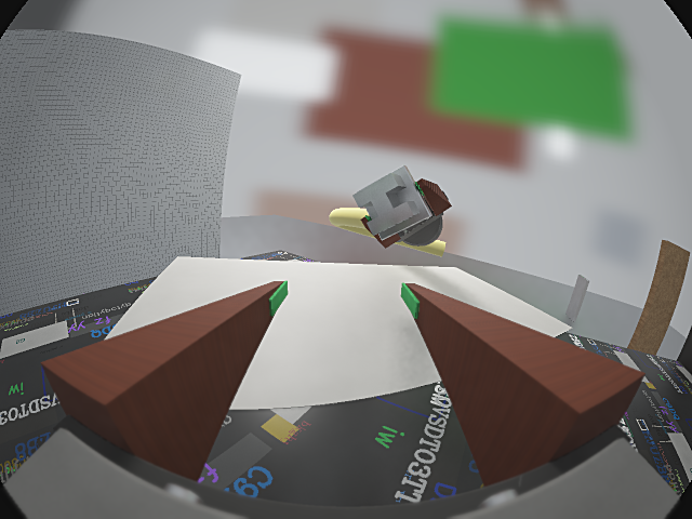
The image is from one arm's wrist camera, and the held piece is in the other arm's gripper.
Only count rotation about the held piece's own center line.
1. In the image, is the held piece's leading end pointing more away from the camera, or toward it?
Toward

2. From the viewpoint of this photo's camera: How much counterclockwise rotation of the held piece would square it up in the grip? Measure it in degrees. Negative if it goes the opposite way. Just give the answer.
6.3
